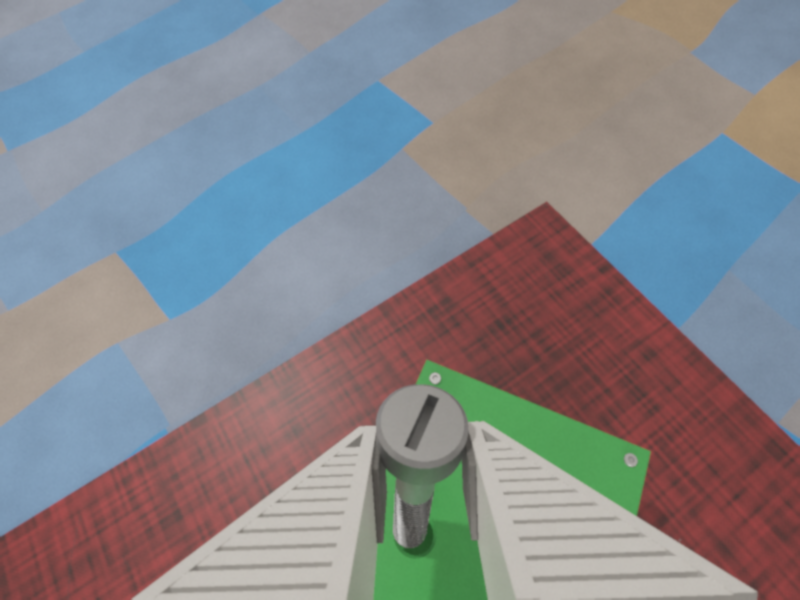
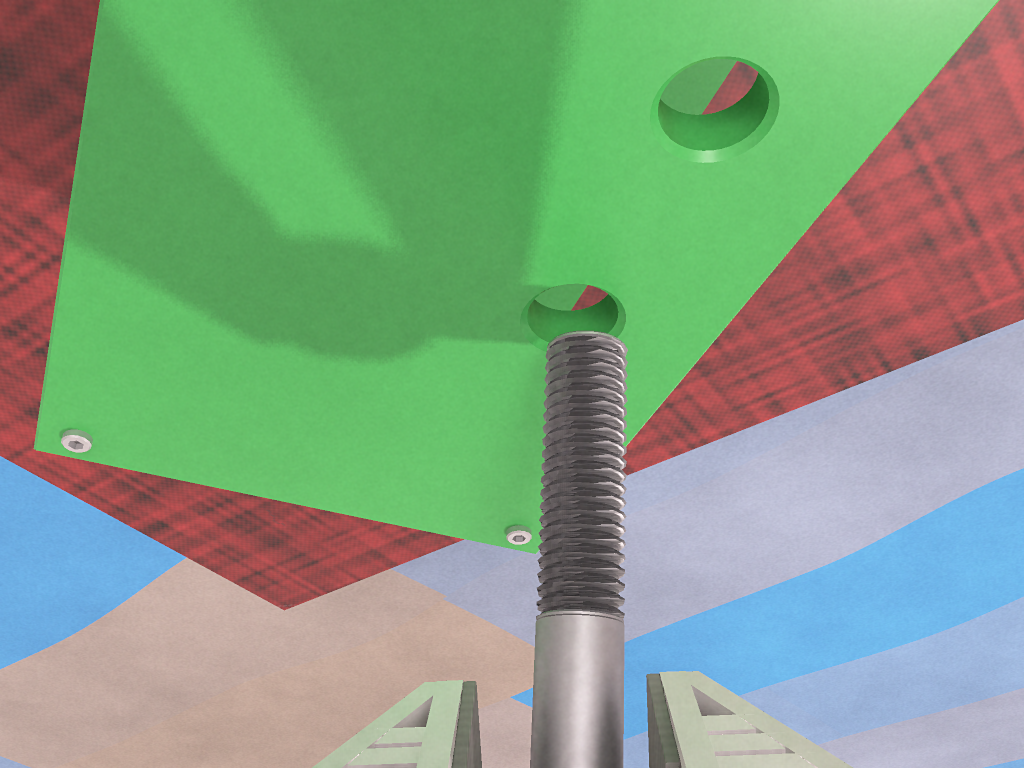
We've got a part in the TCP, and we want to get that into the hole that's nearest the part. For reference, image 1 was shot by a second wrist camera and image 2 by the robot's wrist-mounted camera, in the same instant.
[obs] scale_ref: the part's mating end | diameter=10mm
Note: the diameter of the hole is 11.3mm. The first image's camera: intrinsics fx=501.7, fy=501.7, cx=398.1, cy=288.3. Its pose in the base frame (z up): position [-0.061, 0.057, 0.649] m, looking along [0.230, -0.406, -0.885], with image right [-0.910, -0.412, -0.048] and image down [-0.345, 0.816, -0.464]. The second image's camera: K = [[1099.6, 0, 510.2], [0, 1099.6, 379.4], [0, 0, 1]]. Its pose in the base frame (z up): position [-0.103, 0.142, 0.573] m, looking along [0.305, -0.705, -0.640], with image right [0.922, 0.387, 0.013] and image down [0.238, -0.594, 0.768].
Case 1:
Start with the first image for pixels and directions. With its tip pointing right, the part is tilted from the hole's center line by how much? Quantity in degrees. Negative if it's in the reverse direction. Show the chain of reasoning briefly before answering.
Tip at (409, 530)
50 mm back along its center line: (418, 454)
If it were straight, that would be at (402, 522)
The difference has a component of 16.1 px right
At about 4.61 px/mm, that's 16.1 / 4.61 = 3.5 mm
Its tail end leans asin(3.5 / 50) = 4° that way, so its tip points left
Final answer: -4
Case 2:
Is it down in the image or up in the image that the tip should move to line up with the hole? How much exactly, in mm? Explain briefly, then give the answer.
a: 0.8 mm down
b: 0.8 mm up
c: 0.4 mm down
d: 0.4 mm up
Tip at (409, 530), hole at (414, 534)
Gap along the axis ≈ 3.6 mm
Pushed straight in, it lands at (409, 531)
Its miss has a component of 2.9 px up in the image
Scale that way ≈ 3.67 px/mm
Offset = 2.9 / 3.67 = 0.8 mm
Final answer: a
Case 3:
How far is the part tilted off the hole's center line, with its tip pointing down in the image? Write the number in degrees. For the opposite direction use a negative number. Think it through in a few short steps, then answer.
Tip at (409, 530)
50 mm back along its center line: (418, 454)
If it were straight, that would be at (402, 522)
The difference has a component of 68.4 px up in the image
At about 4.93 px/mm, that's 68.4 / 4.93 = 13.9 mm
Its tail end leans asin(13.9 / 50) = 16° that way, so its tip points down in the image
Final answer: 16
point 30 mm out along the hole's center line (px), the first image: (412, 530)
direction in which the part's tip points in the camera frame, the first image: [-0.02, 0.69, 0.72]
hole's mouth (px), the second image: (572, 321)
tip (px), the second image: (586, 346)
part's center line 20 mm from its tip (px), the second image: (582, 504)
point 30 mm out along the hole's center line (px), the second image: (587, 529)
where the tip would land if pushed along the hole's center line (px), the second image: (585, 325)
